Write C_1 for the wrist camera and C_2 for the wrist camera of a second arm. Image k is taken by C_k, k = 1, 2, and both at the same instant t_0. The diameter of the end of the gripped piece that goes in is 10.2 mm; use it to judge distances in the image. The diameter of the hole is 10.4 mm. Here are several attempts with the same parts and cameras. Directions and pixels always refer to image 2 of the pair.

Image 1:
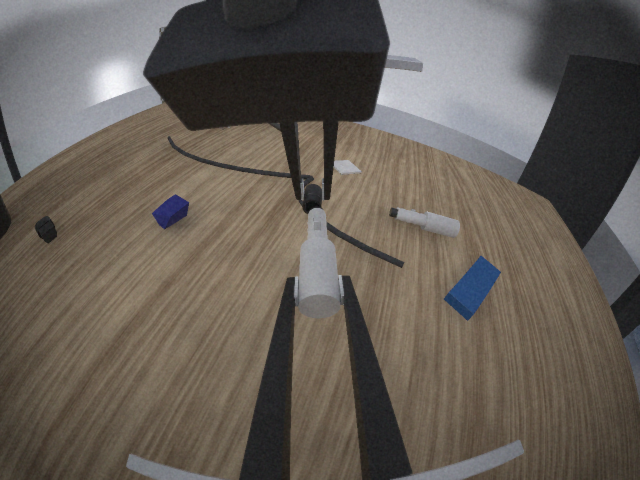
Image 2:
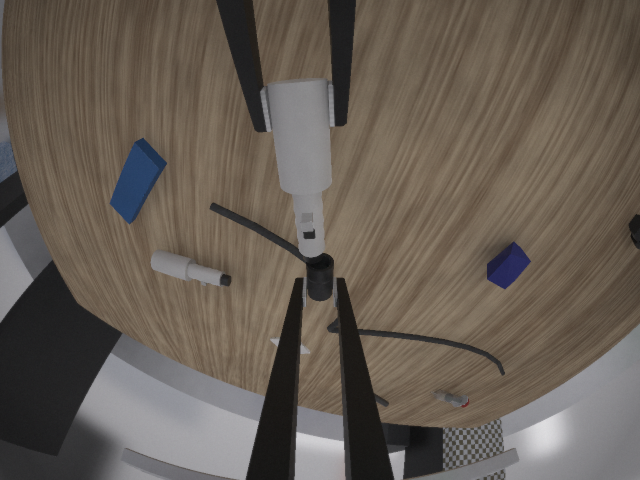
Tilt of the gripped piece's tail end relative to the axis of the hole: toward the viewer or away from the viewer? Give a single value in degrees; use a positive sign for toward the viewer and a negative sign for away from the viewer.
0.1

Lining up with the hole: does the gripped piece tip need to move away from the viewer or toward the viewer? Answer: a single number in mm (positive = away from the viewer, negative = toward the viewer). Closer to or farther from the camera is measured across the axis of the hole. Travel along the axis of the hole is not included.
-3
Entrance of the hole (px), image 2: (320, 261)

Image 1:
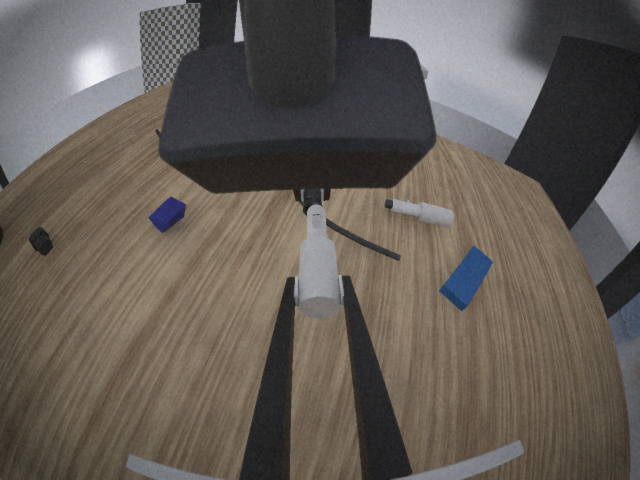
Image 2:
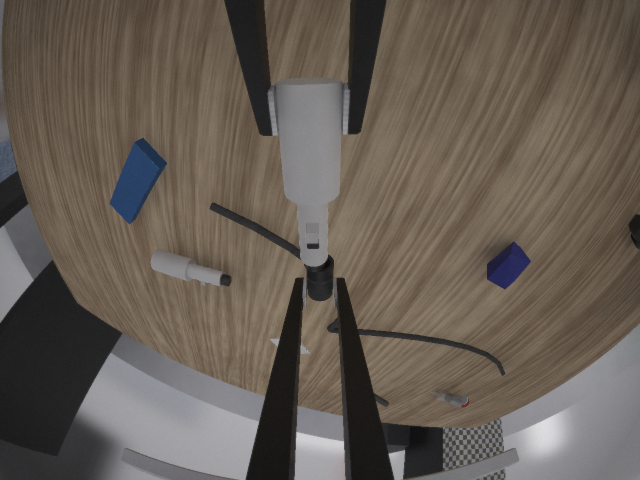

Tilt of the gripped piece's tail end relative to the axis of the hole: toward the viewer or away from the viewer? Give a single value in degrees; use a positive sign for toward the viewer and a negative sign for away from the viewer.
2.7

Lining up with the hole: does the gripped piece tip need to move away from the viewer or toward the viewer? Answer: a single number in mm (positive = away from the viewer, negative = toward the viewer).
3
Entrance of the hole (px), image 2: (320, 261)

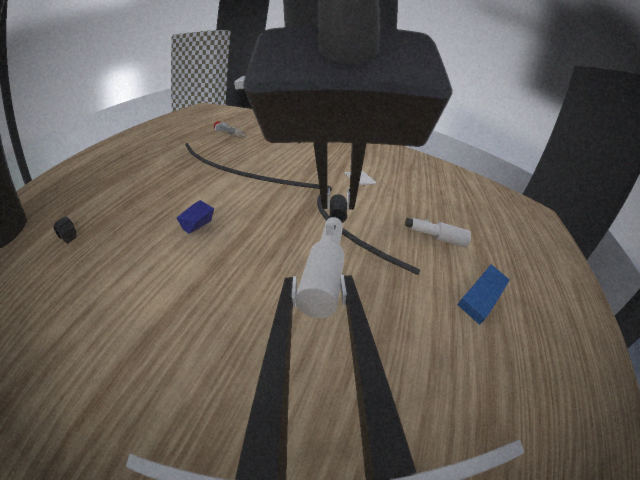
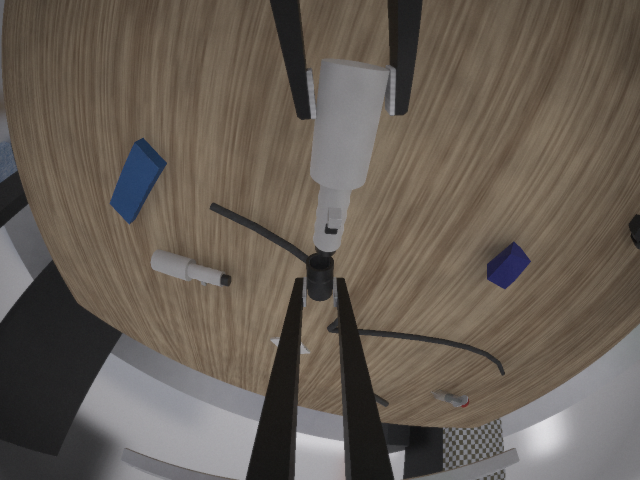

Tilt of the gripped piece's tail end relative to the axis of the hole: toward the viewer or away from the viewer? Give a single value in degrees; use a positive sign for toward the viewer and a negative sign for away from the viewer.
5.9

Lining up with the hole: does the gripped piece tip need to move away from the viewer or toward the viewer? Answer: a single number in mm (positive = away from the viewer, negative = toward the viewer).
0
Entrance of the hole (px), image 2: (320, 261)

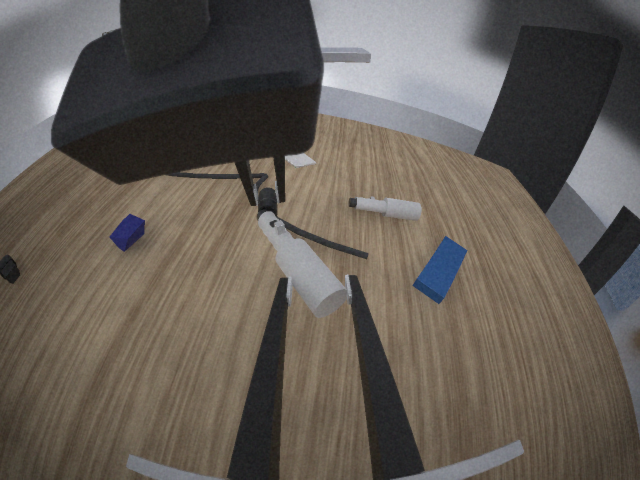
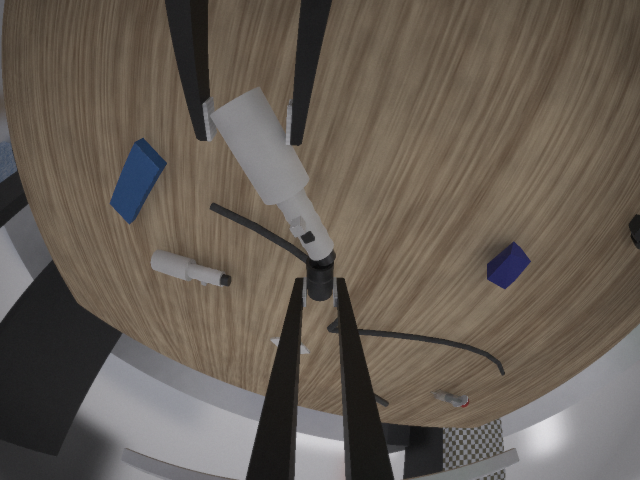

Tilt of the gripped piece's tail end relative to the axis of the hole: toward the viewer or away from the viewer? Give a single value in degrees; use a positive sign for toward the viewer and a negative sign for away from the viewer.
-1.7

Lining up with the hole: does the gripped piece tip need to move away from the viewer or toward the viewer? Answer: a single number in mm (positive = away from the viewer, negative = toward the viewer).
0
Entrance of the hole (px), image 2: (320, 261)
